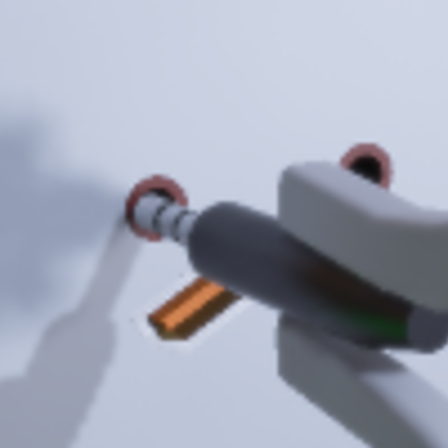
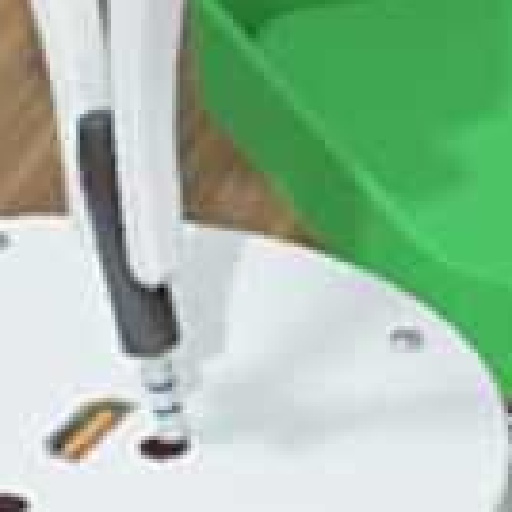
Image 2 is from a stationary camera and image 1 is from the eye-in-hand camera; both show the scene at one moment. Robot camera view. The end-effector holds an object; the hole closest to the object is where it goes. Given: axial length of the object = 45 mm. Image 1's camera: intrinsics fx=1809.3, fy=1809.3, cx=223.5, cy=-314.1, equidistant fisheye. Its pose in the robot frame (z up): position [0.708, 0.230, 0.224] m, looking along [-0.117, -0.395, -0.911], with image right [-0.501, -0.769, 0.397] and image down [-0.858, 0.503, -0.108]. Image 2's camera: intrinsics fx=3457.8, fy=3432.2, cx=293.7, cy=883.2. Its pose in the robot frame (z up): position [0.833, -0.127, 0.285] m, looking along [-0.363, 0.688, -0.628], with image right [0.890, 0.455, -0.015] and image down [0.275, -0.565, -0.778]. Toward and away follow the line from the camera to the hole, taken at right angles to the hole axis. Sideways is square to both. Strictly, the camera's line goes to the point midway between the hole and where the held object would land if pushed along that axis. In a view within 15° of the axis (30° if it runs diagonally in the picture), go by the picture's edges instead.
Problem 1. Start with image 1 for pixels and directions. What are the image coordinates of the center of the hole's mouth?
(156, 208)
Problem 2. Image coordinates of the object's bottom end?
(147, 211)
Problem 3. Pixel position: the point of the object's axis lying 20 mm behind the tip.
(258, 256)
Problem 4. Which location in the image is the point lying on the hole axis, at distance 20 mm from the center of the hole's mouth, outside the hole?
(238, 243)
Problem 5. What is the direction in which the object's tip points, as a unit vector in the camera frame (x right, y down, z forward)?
[-0.53, 0.04, 0.85]
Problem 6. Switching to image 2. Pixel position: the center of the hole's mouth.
(163, 447)
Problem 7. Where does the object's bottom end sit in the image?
(173, 436)
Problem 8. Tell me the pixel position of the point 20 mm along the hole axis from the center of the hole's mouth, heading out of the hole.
(157, 306)
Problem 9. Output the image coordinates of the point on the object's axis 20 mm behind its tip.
(140, 299)
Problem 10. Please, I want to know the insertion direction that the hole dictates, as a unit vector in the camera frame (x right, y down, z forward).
[0.02, 0.78, 0.63]
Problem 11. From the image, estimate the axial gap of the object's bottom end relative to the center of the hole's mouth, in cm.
0.12 cm
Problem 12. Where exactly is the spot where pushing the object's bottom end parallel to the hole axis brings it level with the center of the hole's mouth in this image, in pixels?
(173, 444)
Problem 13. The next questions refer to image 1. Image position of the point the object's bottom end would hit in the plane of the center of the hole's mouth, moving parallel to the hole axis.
(142, 209)
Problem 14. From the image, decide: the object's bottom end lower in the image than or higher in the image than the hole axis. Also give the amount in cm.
Lower, 0.06 cm
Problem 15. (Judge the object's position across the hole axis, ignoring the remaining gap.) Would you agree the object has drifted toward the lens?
Yes
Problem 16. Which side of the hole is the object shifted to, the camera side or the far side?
The camera side, 1.3 mm.
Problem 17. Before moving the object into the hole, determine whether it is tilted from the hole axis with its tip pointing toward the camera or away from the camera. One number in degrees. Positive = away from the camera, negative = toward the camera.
-9
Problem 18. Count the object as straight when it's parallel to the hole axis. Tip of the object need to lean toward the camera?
No
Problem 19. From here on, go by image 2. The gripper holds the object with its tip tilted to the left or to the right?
The tip is tilted to the right.
